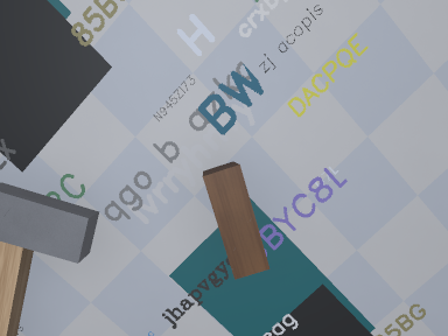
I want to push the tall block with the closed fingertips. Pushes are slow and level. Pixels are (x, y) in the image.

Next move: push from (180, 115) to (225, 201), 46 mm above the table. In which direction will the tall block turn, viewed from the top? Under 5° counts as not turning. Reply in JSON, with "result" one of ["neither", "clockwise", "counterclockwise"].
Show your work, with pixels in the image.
In the image, it goes mostly down.
The center of mass is at (233, 216).
The push's line passes through the center of mass.
Pushing down, through the center of mass, slides it with almost no turn.
Answer: {"result": "neither"}
